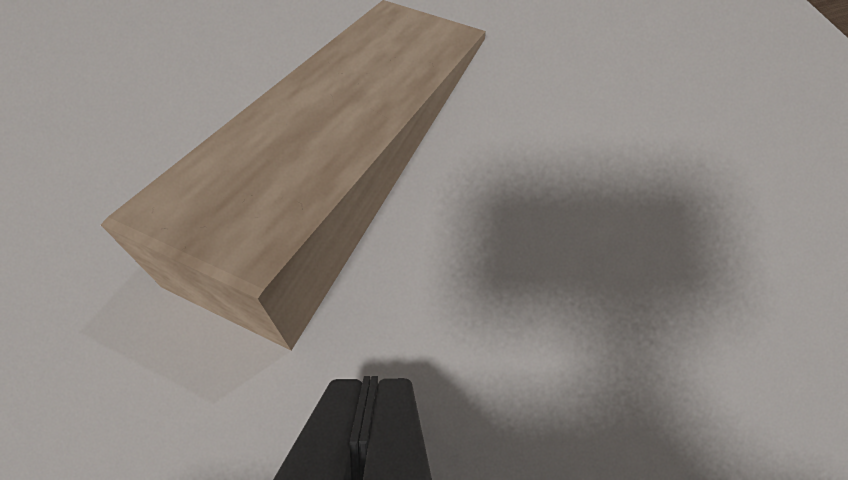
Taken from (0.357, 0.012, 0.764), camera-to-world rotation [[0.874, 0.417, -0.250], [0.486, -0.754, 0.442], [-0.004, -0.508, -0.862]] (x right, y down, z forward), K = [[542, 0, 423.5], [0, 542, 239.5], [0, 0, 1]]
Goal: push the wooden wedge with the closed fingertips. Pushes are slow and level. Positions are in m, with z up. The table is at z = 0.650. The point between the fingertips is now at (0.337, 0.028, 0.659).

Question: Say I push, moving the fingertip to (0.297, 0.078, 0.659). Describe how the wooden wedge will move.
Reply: It slides along with almost no turn.
